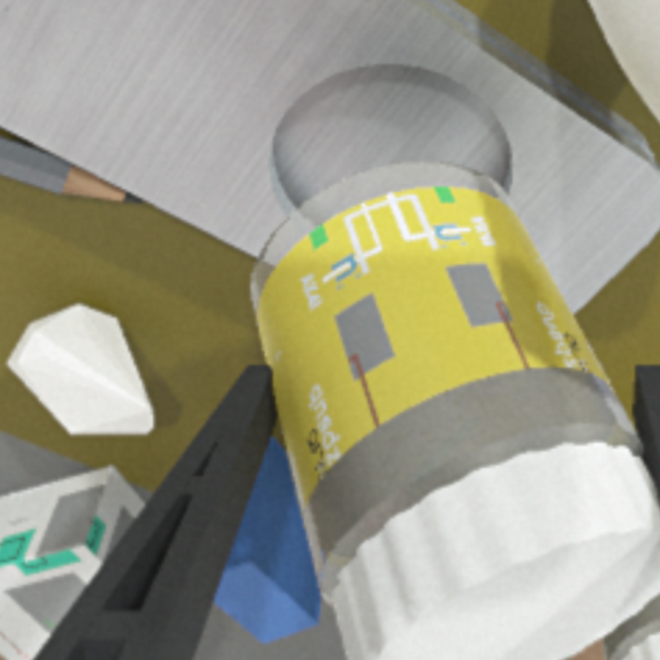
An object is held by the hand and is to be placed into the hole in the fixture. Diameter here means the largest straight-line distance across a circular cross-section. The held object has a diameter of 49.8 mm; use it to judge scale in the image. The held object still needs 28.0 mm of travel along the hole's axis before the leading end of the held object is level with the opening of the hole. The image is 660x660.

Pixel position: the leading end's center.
[386, 255]
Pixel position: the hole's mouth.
[392, 173]
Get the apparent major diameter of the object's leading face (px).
251 px
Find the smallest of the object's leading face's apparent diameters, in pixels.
155 px
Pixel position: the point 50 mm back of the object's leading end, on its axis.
[482, 504]
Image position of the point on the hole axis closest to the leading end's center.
[387, 256]
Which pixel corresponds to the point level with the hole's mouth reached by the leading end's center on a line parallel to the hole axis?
[391, 171]
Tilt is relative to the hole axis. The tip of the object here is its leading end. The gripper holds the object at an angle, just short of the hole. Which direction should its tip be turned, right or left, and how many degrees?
Right, 19 degrees
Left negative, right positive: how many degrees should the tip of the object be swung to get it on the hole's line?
19°
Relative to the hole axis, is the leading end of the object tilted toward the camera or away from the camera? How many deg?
toward, 10 degrees
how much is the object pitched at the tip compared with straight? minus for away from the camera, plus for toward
+10°
